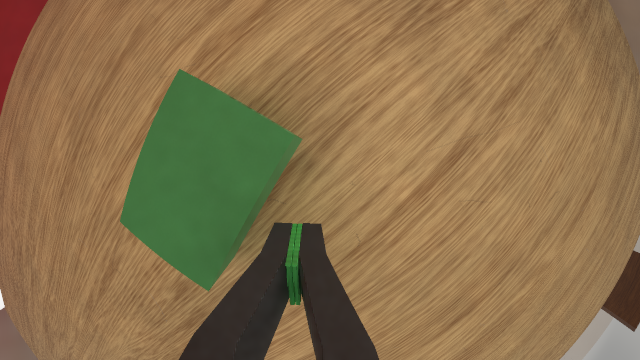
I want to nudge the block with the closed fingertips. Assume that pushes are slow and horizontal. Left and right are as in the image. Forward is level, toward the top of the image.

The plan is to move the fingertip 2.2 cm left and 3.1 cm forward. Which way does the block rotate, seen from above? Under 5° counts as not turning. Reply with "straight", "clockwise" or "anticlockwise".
anticlockwise

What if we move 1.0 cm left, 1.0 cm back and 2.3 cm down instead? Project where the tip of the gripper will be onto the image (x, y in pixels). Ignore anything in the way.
[286, 243]

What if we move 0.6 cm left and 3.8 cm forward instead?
[282, 162]

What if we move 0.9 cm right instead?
[317, 244]
